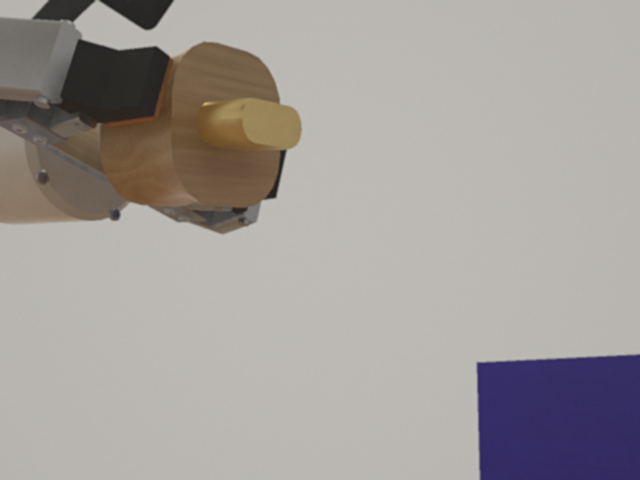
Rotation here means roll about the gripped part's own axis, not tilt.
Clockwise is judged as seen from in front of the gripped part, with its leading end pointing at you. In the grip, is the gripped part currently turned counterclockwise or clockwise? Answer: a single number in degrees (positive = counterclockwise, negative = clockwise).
20
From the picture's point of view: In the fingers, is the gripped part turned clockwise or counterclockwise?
Counterclockwise
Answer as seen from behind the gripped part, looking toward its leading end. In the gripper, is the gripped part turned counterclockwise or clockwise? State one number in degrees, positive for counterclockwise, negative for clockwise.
-20
